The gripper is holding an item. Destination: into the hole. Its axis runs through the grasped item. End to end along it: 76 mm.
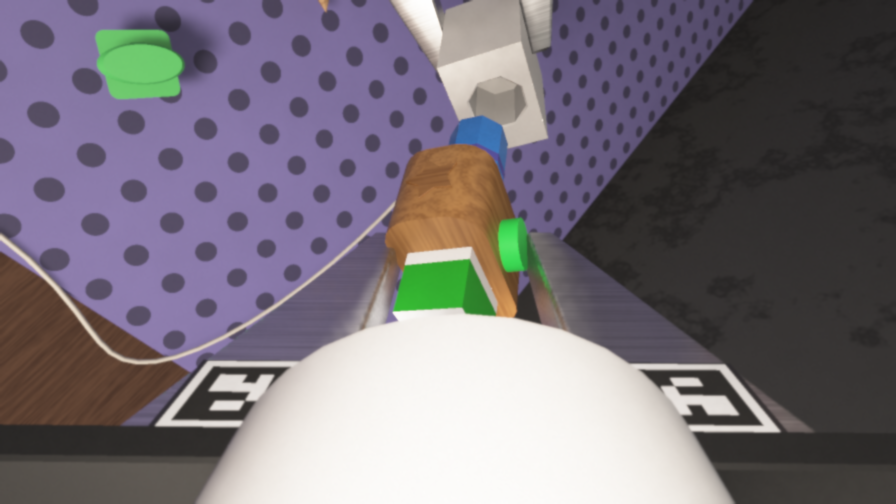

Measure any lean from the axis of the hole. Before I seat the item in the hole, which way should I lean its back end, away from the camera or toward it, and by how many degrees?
Toward the camera, by 2 degrees.
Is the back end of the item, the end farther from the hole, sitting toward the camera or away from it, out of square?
Away from it
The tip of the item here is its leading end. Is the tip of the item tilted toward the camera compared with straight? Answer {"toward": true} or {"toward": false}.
{"toward": true}
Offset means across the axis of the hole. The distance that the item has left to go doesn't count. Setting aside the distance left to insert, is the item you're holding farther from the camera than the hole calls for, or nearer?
Farther
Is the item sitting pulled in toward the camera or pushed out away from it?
Pushed out away from the camera, 2.0 mm.
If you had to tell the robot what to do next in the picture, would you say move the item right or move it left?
I'd say move it right.
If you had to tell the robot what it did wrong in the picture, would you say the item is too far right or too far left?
I'd say it's too far left.
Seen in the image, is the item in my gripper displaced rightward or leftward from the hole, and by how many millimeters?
Leftward, 5.7 mm
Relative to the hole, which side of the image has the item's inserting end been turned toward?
Right
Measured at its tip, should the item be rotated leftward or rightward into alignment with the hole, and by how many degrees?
Leftward, 5°
